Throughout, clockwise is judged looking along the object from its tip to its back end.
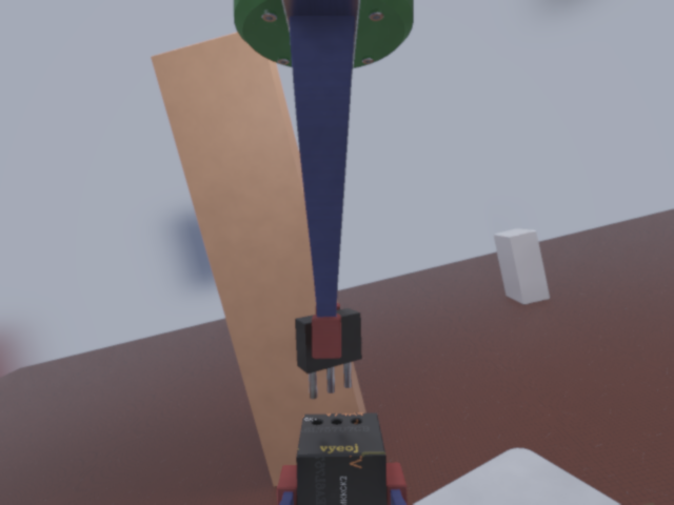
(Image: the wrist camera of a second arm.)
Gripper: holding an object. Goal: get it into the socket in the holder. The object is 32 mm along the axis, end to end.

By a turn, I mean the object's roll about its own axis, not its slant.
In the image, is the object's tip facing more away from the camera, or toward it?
away
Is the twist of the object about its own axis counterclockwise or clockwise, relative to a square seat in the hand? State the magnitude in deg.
30° clockwise
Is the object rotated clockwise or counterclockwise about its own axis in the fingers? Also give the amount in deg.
30° clockwise
